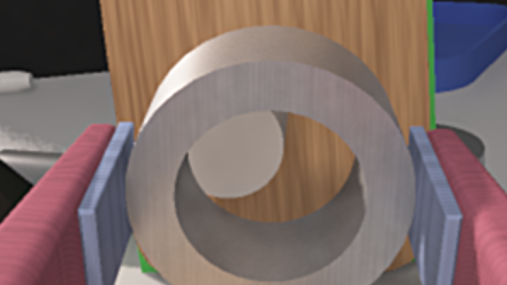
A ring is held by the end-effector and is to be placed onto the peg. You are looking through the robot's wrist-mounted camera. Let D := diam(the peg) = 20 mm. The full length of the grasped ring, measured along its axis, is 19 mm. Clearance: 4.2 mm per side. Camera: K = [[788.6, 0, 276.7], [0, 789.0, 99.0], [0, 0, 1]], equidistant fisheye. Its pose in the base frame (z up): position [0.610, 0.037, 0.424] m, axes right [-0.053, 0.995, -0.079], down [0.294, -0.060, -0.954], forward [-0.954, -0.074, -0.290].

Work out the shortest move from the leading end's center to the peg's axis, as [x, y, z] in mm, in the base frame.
[0.0, -8.0, 0.5]

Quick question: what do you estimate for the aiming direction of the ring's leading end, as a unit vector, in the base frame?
[-1.00, -0.05, 0.06]

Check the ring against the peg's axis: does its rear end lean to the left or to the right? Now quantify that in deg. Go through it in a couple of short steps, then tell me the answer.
Leading end at (271,148)
10 mm back along its center line: (270,174)
If it were straight, that would be at (267,171)
The difference has a component of 4.1 px to the right
At about 6.39 px/mm, that's 4.1 / 6.39 = 0.6 mm
Its rear end leans asin(0.6 / 10) = 3° that way, so its leading end points to the left
Answer: 3° right

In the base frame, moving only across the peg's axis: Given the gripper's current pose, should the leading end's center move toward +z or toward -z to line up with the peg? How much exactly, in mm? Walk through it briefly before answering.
Move to the right ≈ -7.7 mm, along [0.00, 0.95, -0.31]
Move away from the viewer ≈ 2.0 mm, along [0.00, -0.31, -0.95]
z: -7.7 × -0.31 + 2.0 × -0.95 = 0.5 mm
Answer: 0.5 mm +z

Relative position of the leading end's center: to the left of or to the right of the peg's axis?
right

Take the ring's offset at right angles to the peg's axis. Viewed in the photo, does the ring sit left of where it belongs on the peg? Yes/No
No

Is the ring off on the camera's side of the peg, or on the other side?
the camera's side

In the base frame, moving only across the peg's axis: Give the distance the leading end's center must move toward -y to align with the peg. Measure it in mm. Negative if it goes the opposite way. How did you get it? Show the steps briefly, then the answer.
Move to the right ≈ -7.7 mm, along [0.00, 0.95, -0.31]
Move away from the viewer ≈ 2.0 mm, along [0.00, -0.31, -0.95]
y: -7.7 × 0.95 + 2.0 × -0.31 = -7.9 mm
Answer: +7.9

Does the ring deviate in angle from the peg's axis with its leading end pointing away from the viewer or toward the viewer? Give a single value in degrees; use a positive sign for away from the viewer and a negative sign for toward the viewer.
-2

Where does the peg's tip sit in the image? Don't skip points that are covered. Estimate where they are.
(225,144)

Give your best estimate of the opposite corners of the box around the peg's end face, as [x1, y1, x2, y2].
[167, 88, 283, 197]

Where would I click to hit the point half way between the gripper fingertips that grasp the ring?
(270,170)

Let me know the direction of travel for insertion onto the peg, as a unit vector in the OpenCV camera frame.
[0.05, -0.29, 0.95]

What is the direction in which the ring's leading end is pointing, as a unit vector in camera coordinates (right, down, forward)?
[0.00, -0.35, 0.94]

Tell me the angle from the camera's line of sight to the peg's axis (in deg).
22

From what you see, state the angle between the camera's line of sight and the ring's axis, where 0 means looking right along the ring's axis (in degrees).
24

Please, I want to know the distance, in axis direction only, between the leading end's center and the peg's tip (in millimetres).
1.8

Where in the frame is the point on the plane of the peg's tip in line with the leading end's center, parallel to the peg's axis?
(271,145)

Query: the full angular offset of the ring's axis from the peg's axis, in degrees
4
